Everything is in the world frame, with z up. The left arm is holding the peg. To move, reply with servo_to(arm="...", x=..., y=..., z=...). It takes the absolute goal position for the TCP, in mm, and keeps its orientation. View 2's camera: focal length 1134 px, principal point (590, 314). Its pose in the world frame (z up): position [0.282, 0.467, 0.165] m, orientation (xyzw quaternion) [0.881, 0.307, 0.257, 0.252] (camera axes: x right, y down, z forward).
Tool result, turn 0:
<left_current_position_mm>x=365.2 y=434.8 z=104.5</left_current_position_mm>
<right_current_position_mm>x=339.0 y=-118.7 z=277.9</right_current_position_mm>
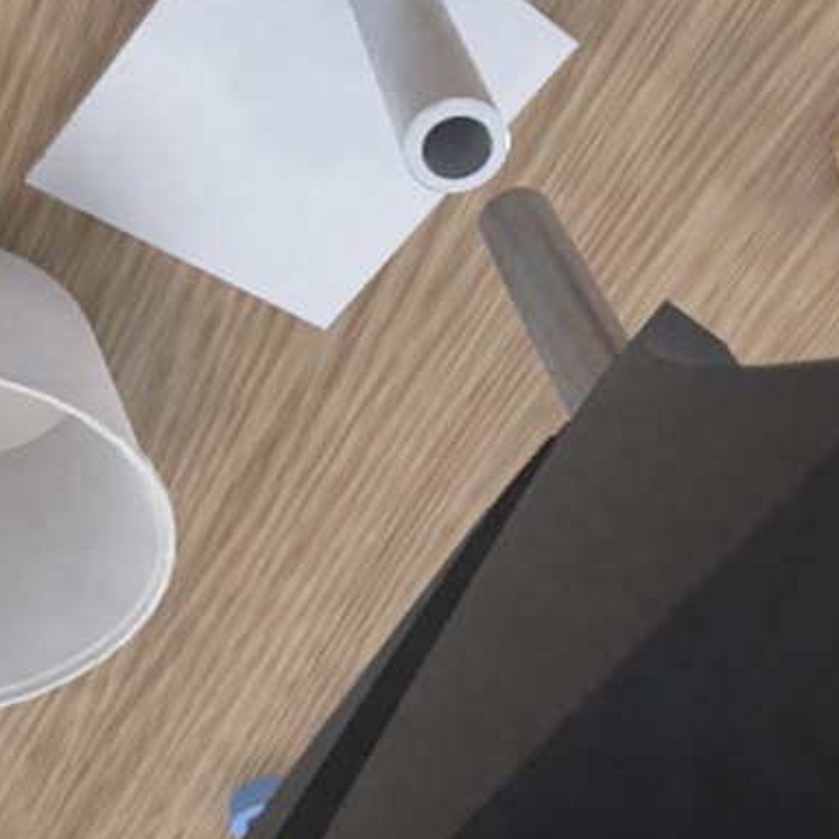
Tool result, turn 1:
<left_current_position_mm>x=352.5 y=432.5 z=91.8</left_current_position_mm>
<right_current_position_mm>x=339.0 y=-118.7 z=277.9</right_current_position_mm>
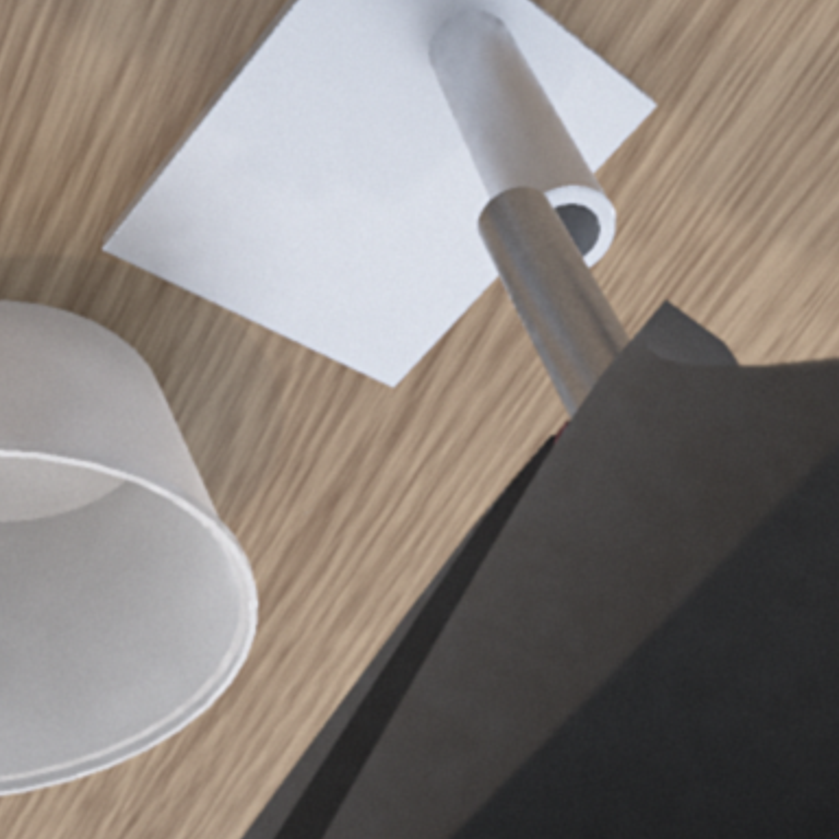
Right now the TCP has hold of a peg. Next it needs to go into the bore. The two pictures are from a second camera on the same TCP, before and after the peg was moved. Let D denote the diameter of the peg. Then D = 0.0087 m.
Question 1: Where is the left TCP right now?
x=352.5 y=432.5 z=91.8
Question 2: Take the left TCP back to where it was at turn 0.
servo_to(arm="left", x=365.2, y=434.8, z=104.5)
